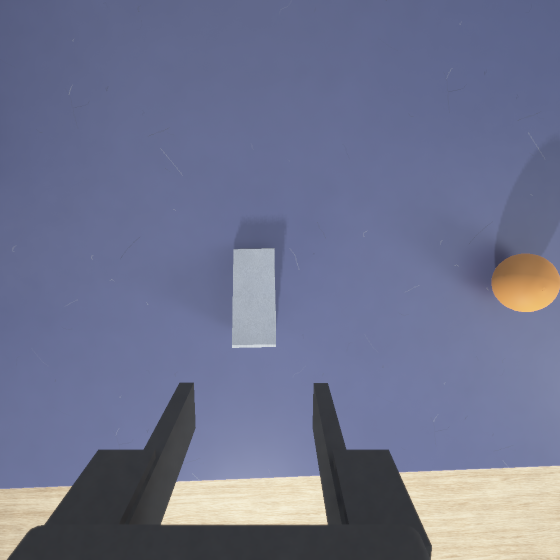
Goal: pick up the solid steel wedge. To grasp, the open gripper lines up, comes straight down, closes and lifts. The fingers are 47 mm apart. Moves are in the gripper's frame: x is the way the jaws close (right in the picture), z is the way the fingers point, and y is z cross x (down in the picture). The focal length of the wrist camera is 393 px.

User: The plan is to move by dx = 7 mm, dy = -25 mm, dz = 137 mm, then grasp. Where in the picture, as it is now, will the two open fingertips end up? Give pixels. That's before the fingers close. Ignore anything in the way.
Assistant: (242, 277) and (306, 277)

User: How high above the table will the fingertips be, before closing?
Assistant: 20 mm

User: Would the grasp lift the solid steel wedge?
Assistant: No.
